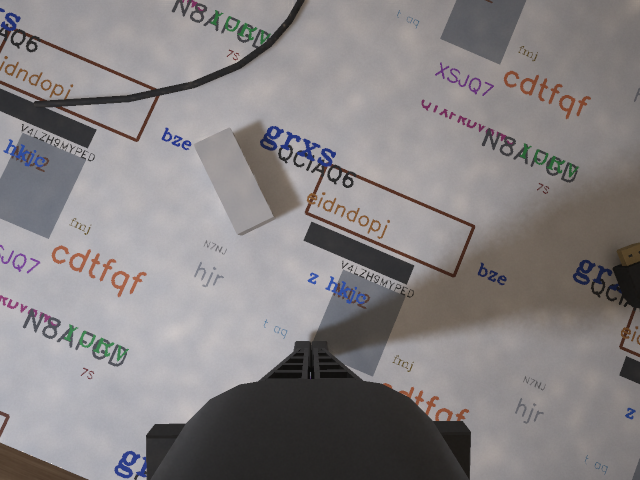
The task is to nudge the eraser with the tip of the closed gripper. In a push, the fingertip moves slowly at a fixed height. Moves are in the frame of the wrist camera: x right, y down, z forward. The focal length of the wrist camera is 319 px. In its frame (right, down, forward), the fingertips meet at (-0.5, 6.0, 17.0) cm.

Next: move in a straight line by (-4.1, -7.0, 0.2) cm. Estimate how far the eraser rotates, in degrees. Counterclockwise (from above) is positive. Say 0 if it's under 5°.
-14
